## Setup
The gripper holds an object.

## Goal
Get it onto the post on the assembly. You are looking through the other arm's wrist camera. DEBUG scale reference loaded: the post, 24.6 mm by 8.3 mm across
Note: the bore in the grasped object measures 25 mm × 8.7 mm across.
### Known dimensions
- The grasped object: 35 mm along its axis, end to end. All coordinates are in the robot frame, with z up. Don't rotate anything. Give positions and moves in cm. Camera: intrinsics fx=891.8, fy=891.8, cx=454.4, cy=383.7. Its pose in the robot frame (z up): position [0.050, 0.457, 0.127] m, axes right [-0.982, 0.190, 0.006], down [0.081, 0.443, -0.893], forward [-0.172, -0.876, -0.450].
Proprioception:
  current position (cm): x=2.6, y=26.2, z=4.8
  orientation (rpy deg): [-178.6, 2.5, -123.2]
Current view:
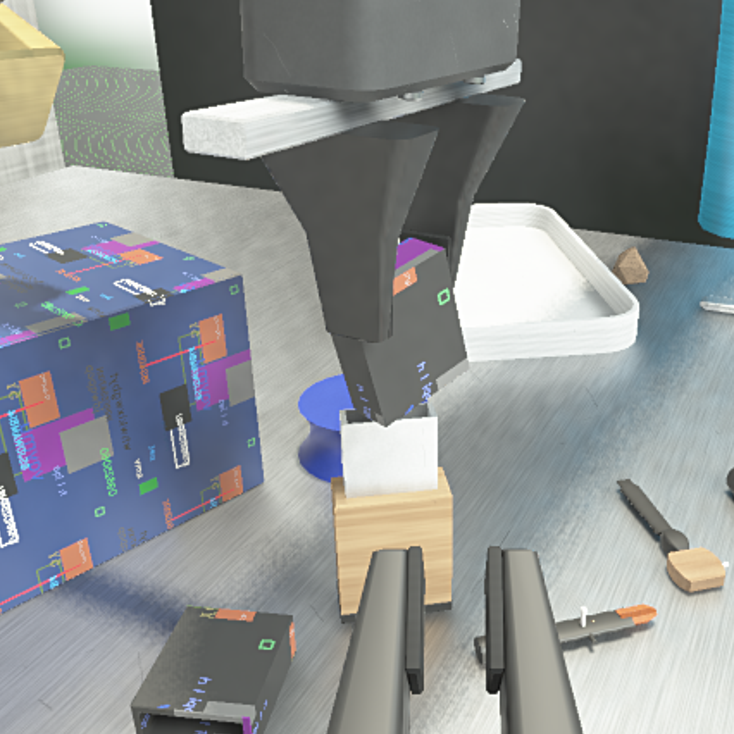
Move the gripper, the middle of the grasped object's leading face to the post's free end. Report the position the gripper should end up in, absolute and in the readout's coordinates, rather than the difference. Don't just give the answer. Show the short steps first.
Now at x=2.6, y=26.2, z=4.8
Move by x=0.6, y=-0.4, z=-0.8
x: 2.6 + 0.6 = 3.2
y: 26.2 - 0.4 = 25.8
z: 4.8 - 0.8 = 4.0
Final answer: x=3.2, y=25.8, z=4.0
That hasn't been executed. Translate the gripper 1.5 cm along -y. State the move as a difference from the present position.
x=0.0, y=-1.5, z=0.0
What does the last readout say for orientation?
[-178.6, 2.5, -123.2]
